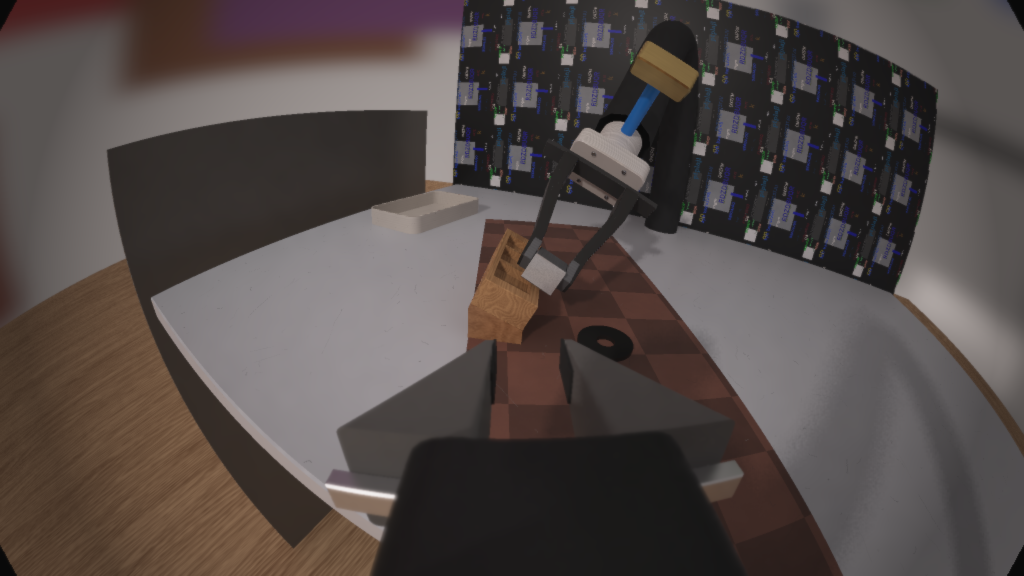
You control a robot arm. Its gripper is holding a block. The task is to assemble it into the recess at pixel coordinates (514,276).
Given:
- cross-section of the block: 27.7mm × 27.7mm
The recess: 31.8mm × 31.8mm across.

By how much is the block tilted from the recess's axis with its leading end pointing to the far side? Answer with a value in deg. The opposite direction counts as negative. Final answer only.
-4
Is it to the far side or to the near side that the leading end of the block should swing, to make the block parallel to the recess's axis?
Far side
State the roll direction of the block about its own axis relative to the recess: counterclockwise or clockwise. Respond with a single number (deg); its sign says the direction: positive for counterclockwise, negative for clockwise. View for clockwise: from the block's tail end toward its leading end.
-9
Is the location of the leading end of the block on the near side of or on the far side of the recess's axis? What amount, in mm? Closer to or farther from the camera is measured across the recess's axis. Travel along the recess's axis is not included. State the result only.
Far side, 7.6 mm
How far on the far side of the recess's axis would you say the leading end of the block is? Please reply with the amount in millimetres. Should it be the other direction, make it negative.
7.6
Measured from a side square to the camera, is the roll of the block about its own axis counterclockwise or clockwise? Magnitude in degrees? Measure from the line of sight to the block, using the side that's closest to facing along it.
Counterclockwise, 2°
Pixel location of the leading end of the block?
[537, 281]
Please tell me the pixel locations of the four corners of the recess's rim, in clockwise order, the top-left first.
[499, 260], [532, 277], [529, 294], [493, 275]
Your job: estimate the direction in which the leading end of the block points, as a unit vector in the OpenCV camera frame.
[-0.51, 0.78, 0.37]
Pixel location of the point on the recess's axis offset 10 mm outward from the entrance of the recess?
[519, 266]
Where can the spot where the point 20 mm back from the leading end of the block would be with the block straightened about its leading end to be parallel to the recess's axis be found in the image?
[550, 262]
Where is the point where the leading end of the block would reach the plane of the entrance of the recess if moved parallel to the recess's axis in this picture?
[535, 285]
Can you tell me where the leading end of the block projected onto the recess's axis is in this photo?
[516, 272]
